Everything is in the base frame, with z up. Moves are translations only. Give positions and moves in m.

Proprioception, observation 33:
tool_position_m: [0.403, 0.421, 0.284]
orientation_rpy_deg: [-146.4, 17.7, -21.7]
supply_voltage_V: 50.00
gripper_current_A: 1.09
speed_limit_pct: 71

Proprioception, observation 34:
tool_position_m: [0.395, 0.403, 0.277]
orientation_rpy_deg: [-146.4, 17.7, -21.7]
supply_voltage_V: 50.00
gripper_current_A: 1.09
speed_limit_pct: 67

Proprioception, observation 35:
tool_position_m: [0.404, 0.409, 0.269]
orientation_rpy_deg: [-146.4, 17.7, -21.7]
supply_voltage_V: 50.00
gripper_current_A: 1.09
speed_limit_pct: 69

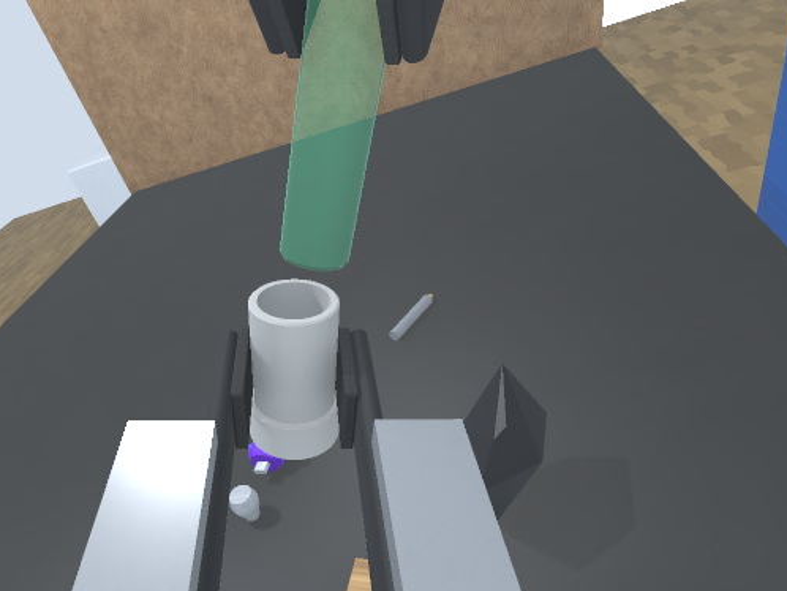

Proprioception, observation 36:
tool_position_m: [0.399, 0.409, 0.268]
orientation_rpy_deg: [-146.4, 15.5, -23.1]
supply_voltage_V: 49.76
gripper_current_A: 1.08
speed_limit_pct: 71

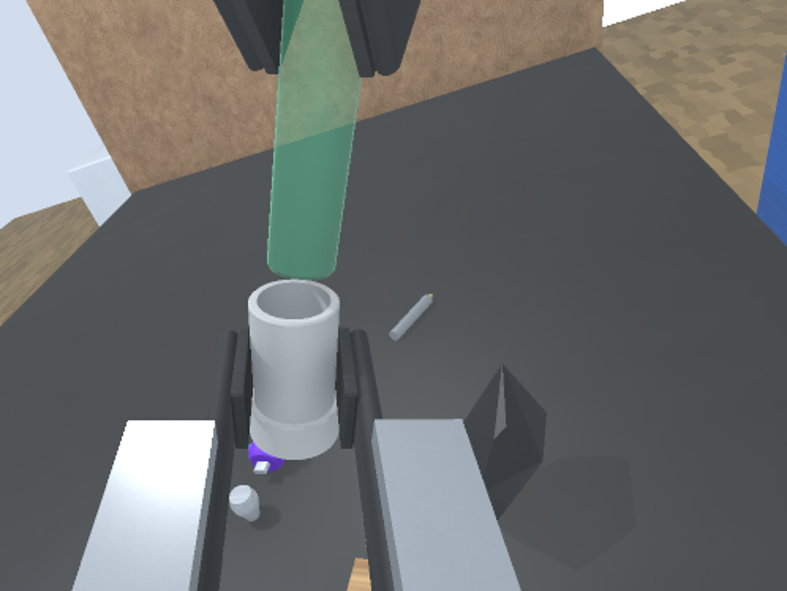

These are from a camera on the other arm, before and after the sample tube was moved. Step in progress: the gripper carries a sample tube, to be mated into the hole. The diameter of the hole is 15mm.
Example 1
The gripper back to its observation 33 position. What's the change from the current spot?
[0.004, 0.012, 0.016]
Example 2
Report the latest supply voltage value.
49.76 V
